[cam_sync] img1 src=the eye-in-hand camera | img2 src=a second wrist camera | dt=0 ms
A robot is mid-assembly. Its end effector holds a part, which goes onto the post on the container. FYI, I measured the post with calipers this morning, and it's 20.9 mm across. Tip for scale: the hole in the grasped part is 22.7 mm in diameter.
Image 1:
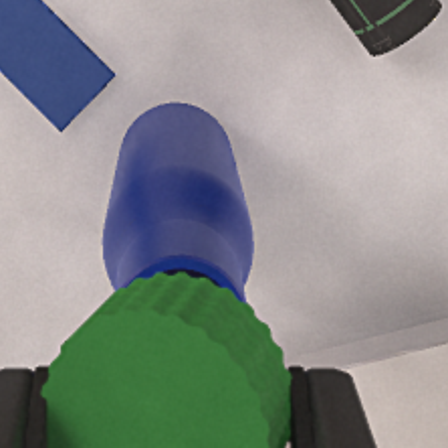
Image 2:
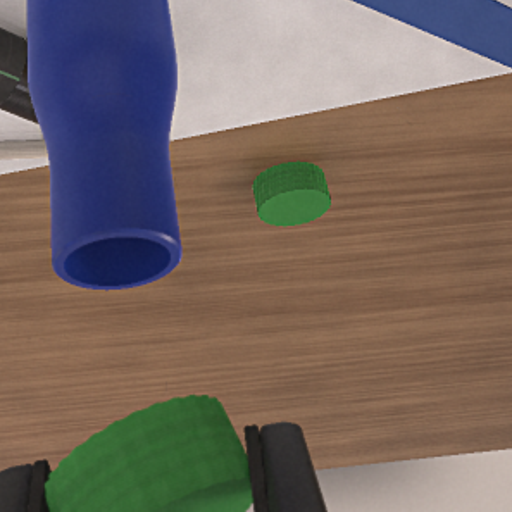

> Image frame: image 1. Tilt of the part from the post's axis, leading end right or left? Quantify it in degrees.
19 deg right

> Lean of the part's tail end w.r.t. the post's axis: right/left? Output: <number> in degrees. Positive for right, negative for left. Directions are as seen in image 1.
-19

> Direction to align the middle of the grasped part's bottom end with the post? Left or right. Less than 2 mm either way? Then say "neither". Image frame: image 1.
neither

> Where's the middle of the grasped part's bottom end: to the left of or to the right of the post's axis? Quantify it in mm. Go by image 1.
0.2 mm right

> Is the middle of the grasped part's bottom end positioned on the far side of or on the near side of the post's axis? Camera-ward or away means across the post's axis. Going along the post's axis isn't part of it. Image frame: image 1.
Near side

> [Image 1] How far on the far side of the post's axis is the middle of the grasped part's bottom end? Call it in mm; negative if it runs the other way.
-3.7

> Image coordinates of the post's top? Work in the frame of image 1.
(180, 327)

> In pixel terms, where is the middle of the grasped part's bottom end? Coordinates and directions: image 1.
(183, 387)

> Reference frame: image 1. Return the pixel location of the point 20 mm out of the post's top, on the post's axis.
(181, 391)

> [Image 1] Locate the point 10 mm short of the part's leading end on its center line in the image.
(156, 428)

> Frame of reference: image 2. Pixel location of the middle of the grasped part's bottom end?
(136, 450)

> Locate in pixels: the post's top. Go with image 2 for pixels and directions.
(117, 262)

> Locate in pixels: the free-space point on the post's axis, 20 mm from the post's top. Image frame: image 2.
(127, 392)

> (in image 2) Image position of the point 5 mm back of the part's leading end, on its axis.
(150, 485)

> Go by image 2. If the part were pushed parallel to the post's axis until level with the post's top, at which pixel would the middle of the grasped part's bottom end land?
(122, 272)

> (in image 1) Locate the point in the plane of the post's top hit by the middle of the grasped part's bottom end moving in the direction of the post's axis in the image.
(181, 302)
